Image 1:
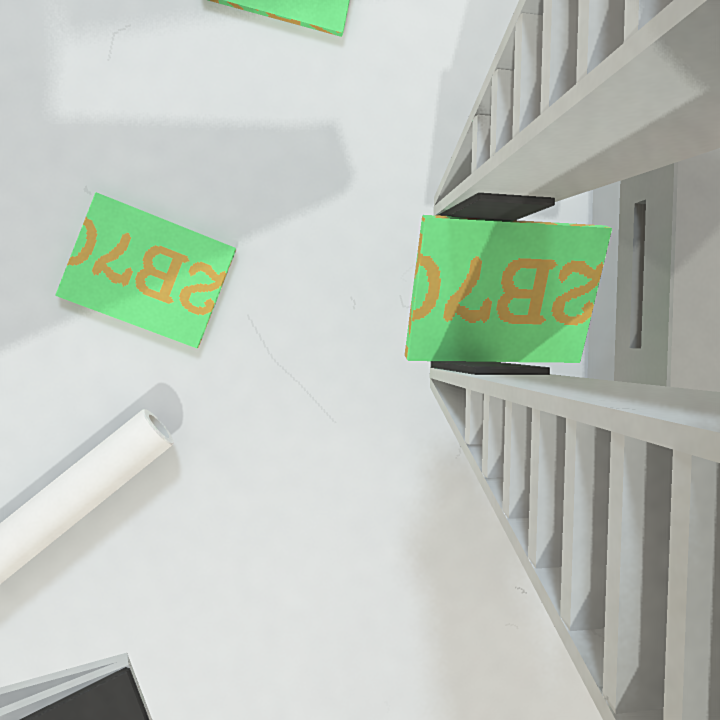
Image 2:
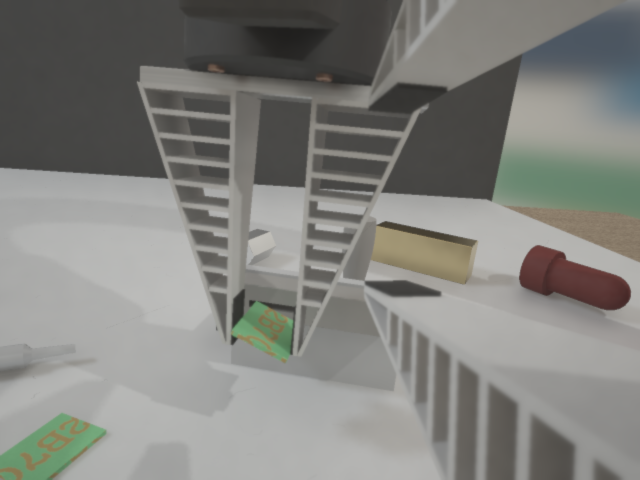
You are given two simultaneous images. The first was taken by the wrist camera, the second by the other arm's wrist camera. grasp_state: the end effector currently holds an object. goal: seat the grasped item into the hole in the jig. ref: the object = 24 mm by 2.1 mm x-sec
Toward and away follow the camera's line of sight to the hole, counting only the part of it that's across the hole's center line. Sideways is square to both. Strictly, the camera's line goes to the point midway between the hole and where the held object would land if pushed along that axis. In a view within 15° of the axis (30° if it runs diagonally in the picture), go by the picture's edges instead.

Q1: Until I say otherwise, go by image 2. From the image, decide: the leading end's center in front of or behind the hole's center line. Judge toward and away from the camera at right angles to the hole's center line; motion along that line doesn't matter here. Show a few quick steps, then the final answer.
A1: Image 2: leading end at (278, 315), hole at (275, 307)
Image 1: leading end at (593, 296), hole at (637, 275)
Let g be the gap along the axis, d the offset away from image 2's camera, and s the offset to the right in image 2
s ≈ 3.4 mm
In image 2 it looks 2.2 mm out along the axis: 0.48 g + 0.88 d - 0.01 s = 2.2
In image 1 it looks 6.7 mm out along the axis: 0.86 g + 0.49 d + 0.15 s = 6.7
Solving: g = 8.3 mm, d = -2.0 mm
=> In front

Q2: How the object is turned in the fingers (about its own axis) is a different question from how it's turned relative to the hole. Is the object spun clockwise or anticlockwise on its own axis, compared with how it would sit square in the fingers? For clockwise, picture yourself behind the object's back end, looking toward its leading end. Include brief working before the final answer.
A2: Across its leading end, its midline runs from (255, 302) to (302, 327)
Square in the fingers, that would run from (253, 311) to (304, 319)
So it's rolled about 21° clockwise
=> Clockwise

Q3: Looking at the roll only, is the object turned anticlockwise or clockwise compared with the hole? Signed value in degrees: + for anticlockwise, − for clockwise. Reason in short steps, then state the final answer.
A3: Across its leading end, its midline runs from (255, 302) to (302, 327)
Matched to the hole, that would run from (253, 311) to (304, 319)
So it's rolled about 21° clockwise
=> -21

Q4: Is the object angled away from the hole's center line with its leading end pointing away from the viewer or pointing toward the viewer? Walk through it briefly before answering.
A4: If it were straight, the object would be seen about 29° from end-on
It's seen about 26° from end-on
Its back end leans 29 - 26 = 3° toward the viewer, so its leading end points away from the viewer
=> Away
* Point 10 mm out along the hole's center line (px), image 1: (583, 273)
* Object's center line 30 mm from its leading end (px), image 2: (260, 344)
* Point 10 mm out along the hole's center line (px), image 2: (269, 316)
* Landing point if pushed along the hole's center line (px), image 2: (283, 307)
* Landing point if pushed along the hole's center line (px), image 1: (638, 297)

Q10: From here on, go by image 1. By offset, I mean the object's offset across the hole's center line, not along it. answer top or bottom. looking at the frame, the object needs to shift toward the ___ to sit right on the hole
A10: top

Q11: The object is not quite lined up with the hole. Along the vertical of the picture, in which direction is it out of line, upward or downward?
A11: Downward
